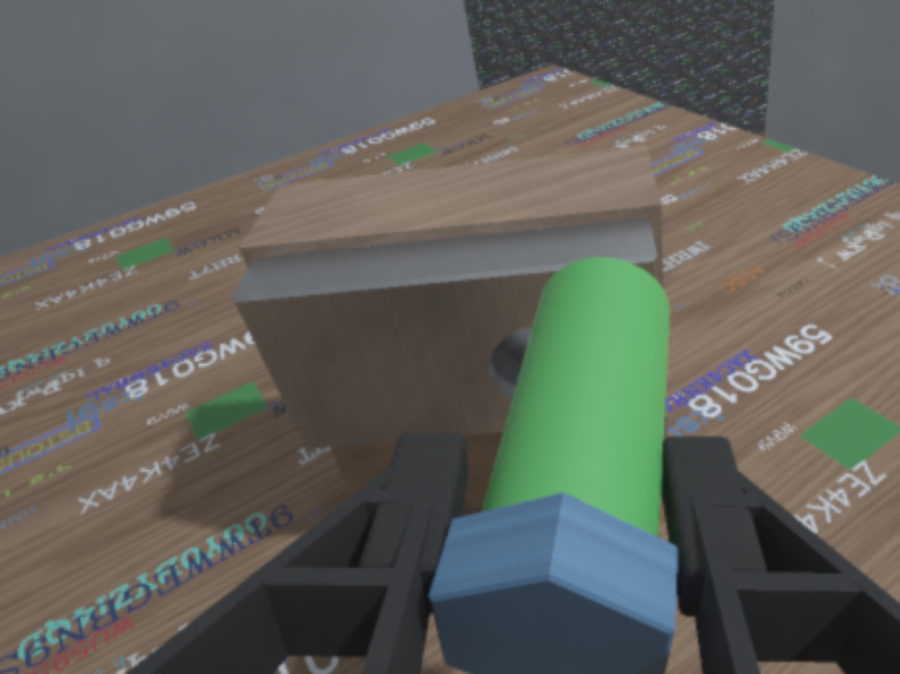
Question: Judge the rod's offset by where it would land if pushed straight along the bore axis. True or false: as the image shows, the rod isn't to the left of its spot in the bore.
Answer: True
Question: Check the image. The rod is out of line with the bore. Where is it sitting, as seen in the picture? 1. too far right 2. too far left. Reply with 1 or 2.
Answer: 1
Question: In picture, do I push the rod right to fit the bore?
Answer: No
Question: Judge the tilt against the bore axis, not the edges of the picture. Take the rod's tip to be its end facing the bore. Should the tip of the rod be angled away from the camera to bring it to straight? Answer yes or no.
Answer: yes
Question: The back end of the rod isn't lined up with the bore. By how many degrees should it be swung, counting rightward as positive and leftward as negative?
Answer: +9°
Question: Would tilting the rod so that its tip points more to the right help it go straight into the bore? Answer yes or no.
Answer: no
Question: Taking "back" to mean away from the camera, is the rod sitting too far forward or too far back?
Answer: too far forward
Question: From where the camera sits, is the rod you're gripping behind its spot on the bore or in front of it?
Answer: In front
